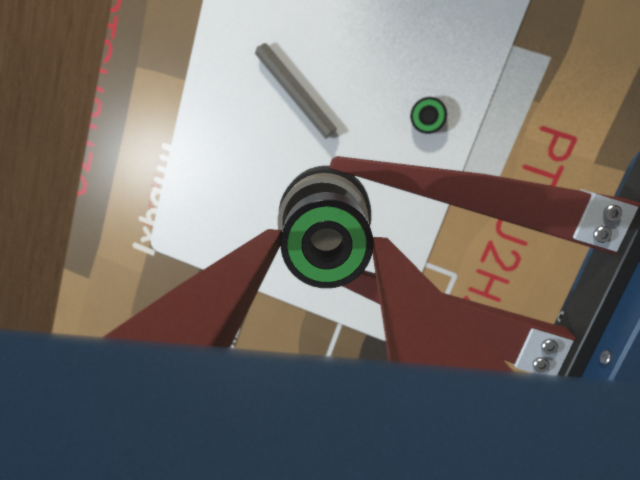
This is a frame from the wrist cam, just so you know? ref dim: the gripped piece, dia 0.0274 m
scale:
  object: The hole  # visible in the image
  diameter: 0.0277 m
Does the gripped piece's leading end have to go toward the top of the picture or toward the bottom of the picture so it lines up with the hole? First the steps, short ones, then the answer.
Leading end at x=326, y=234, hole at x=322, y=223
Gap along the axis ≈ 11.7 mm
Pushed straight in, it lands at x=327, y=226
Its miss has a component of 3.0 px toward the bottom of the picture
Scale that way ≈ 2.88 px/mm
Offset = 3.0 / 2.88 = 1.0 mm
Answer: Up

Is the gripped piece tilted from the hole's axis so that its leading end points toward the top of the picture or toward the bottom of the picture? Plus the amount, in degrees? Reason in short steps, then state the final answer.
Leading end at x=326, y=234
10 mm back along its center line: x=326, y=244
If it were straight, that would be at x=324, y=243
The difference has a component of 0.8 px toward the bottom of the picture
At about 3.26 px/mm, that's 0.8 / 3.26 = 0.2 mm
Its rear end leans asin(0.2 / 10) = 1° that way, so its leading end points toward the top of the picture
Answer: 1 degree up
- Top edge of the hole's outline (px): x=323, y=182
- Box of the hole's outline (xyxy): [282, 182, 363, 262]
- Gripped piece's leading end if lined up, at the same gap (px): x=320, y=231
